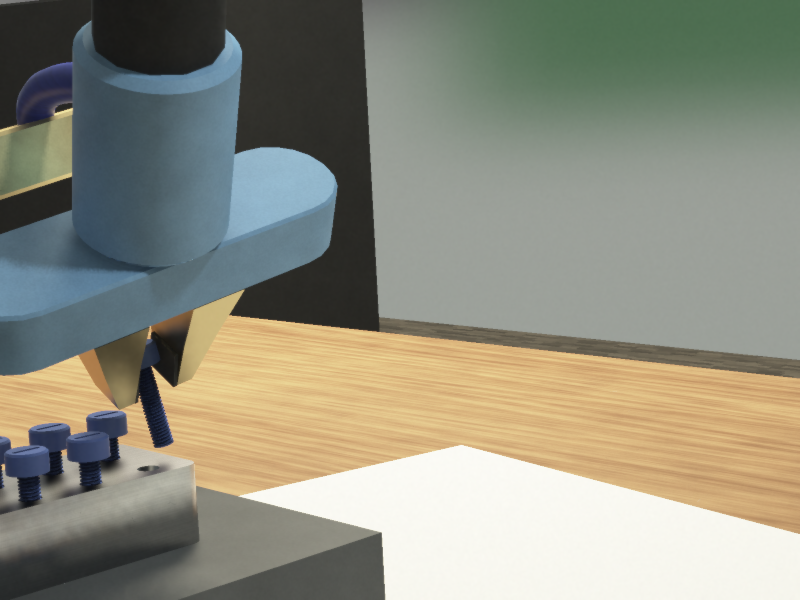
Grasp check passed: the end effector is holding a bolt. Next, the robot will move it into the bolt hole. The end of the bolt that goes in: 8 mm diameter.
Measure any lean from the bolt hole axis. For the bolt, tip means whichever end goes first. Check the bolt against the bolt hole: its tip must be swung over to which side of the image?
Left
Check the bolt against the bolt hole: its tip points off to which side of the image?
Right
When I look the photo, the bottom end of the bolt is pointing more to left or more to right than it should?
right
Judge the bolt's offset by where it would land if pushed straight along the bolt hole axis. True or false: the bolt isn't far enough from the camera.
False
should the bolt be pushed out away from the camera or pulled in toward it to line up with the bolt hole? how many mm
pulled in toward the camera, 7.7 mm
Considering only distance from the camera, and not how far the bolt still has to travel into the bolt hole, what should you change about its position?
Move it closer to the camera
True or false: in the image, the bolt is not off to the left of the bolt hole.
True
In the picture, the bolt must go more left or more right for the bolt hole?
More left
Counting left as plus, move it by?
6.4 mm
